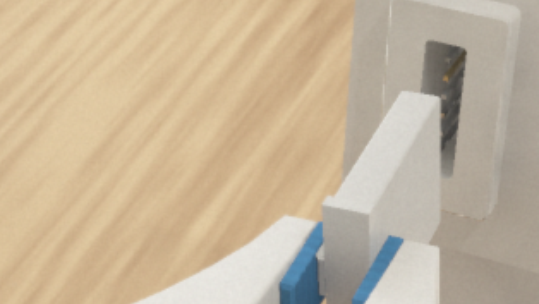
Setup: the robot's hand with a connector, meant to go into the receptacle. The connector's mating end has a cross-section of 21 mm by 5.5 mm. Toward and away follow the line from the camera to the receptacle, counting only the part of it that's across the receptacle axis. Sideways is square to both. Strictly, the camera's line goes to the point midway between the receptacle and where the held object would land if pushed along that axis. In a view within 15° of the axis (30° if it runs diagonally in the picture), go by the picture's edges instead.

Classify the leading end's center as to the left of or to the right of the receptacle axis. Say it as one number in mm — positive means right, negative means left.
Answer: 1.9
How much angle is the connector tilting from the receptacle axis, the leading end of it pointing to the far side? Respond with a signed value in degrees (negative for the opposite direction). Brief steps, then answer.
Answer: If it were straight, the connector would be seen about 35° from end-on
It's seen about 38° from end-on
Its back end leans 38 - 35 = 3° to the far side, so its leading end points to the near side
So: -3
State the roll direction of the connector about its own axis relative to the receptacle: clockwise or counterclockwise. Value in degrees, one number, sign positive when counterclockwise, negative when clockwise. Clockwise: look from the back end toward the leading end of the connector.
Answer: 4
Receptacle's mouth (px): (439, 110)
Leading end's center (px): (421, 157)
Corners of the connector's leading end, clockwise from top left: (401, 88), (441, 95), (440, 223), (402, 216)
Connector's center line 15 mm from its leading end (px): (385, 219)
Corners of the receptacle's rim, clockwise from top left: (425, 38), (467, 48), (452, 180), (412, 170)
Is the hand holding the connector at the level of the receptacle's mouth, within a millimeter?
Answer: No
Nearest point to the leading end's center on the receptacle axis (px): (409, 149)
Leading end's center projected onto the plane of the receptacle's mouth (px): (450, 118)
